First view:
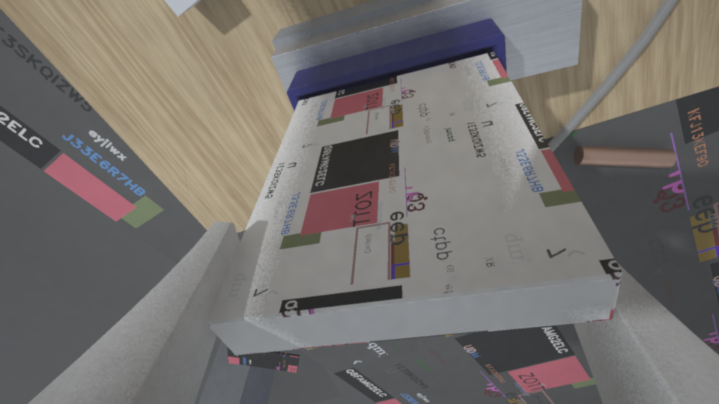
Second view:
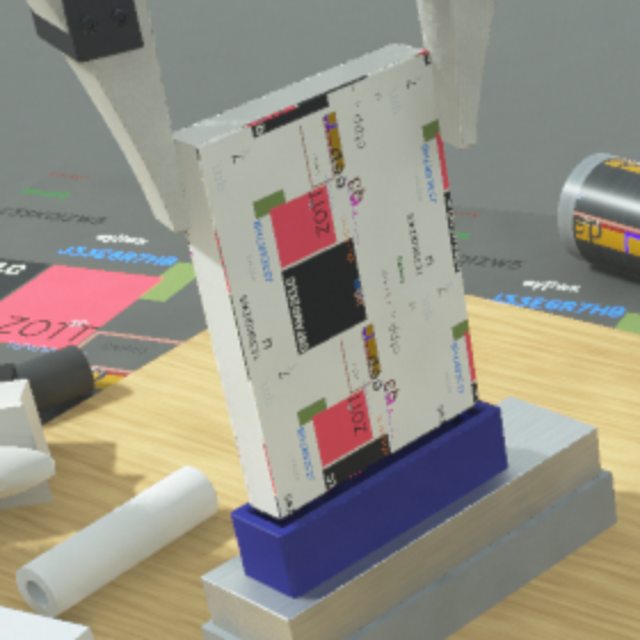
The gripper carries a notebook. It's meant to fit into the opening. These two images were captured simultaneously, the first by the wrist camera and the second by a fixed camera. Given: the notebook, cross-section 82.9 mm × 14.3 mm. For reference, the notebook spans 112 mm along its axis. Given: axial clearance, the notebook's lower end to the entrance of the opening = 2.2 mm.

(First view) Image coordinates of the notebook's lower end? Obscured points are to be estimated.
(394, 92)

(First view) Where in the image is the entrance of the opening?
(394, 90)

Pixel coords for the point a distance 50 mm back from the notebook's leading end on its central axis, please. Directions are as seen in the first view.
(395, 157)

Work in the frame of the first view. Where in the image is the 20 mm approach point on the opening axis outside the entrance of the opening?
(395, 112)

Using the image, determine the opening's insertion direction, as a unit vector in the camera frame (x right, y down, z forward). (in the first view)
[0.06, -0.64, 0.76]

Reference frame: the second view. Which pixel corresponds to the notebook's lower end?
(369, 451)

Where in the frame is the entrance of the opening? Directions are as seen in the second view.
(370, 457)

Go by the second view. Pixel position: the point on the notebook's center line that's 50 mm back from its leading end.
(341, 301)

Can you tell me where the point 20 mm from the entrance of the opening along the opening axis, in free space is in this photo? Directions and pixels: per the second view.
(360, 400)

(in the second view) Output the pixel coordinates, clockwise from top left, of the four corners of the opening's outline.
(248, 510), (449, 396), (483, 409), (283, 526)

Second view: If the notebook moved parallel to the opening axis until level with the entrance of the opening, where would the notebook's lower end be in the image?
(370, 458)

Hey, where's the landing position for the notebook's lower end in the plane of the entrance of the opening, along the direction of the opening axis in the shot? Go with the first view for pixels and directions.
(394, 90)

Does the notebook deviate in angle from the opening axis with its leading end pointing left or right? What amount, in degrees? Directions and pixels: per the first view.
0 deg

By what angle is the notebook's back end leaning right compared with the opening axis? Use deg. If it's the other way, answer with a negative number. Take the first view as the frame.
0

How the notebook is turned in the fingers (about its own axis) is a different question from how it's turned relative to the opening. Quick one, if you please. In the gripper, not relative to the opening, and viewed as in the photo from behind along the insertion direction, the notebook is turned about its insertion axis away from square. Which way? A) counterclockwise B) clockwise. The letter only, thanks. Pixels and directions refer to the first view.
A

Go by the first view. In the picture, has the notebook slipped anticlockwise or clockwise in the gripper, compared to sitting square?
anticlockwise

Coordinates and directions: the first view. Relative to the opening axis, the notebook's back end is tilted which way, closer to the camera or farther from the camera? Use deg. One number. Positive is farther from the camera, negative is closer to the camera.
0

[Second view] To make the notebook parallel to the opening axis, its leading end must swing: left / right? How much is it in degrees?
0 deg
